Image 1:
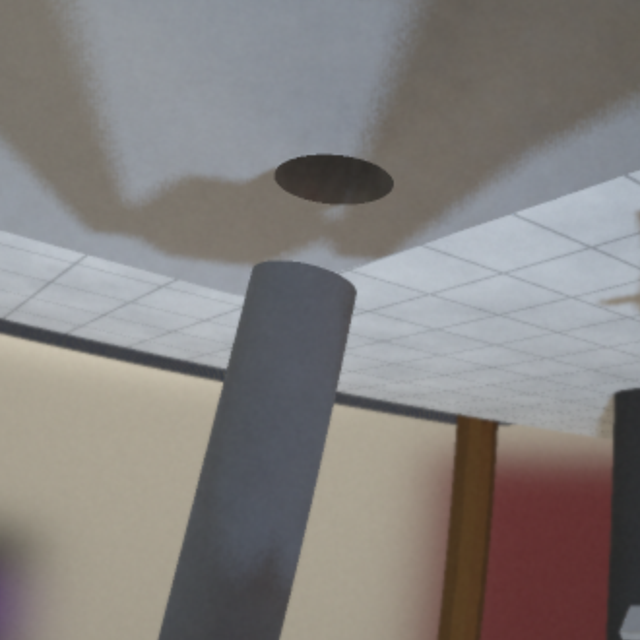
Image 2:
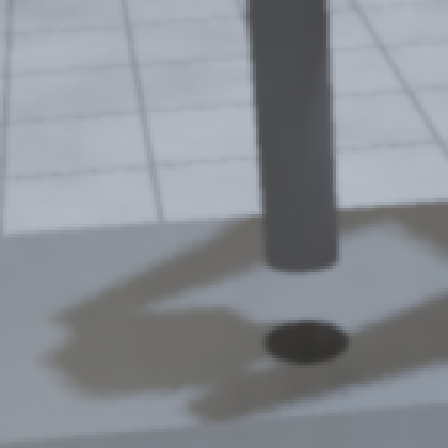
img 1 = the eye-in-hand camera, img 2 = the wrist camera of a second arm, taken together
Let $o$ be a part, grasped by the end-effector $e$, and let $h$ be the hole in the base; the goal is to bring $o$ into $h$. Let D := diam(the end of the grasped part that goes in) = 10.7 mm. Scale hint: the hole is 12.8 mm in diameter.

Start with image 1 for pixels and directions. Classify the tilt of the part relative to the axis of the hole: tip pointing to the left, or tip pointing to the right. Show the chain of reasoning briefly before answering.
Tip at [304, 283]
30 mm back along its center line: [232, 584]
If it were straight, that would be at [271, 590]
The difference has a component of 38.5 px to the left
At about 10.9 px/mm, that's 38.5 / 10.9 = 3.5 mm
Its back end leans asin(3.5 / 30) = 7° that way, so its tip points to the right
Answer: Right
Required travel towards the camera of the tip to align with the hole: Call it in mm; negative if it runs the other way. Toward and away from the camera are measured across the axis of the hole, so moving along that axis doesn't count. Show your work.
Image 1: tip at [304, 283], hole at [333, 181]
Image 2: tip at [302, 260], hole at [306, 341]
Let g be the gap along the axis, d the offset away from image 1's camera, and s the offset to the right in image 1
s ≈ -2.1 mm
In image 1 it looks 10.3 mm out along the axis: 0.91 g + 0.41 d + 0.01 s = 10.3
In image 2 it looks -0.2 mm across the axis (right is positive): -0.76 d + 0.65 s = -0.2
Solving: g = 12.0 mm, d = -1.5 mm
Answer: -1.5
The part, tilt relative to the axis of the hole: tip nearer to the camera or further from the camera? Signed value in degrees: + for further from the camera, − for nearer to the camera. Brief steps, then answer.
If it were straight, the part would be seen about 73° from end-on
It's seen about 70° from end-on
Its back end leans 73 - 70 = 3° nearer to the camera, so its tip points further from the camera
Answer: 3
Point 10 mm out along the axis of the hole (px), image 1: [326, 270]
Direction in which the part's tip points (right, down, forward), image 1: [0.23, -0.90, 0.36]
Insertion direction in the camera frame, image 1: [0.11, -0.94, 0.32]
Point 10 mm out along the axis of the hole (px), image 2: [304, 280]
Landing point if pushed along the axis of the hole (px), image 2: [304, 332]
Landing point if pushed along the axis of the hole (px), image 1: [314, 173]
